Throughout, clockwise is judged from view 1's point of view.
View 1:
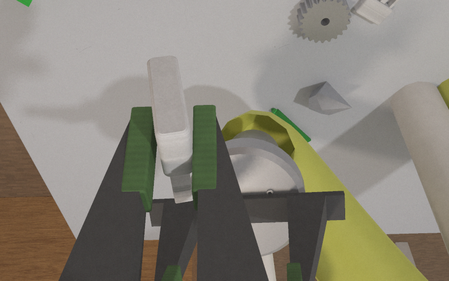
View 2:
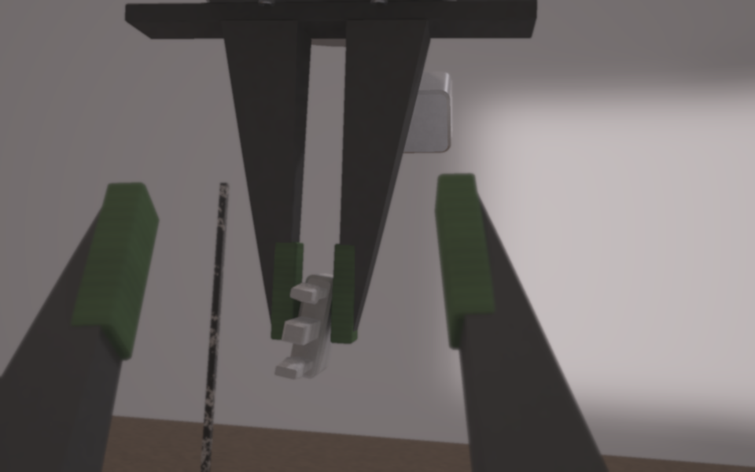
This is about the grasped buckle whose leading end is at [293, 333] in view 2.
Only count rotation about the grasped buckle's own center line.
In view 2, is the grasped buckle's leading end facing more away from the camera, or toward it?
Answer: toward

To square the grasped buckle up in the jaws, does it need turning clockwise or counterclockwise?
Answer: clockwise

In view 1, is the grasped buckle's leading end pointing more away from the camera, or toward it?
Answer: away
